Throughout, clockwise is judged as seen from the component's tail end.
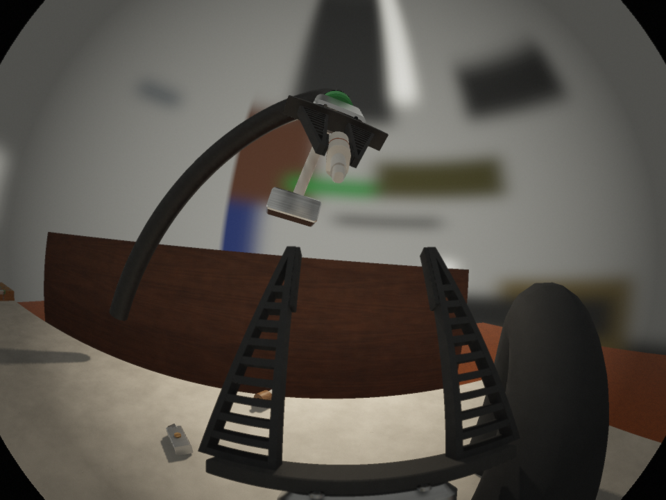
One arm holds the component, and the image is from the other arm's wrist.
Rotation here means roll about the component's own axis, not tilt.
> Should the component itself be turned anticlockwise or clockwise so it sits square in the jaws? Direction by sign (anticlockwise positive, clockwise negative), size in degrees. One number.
+16
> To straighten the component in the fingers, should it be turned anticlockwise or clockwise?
Anticlockwise
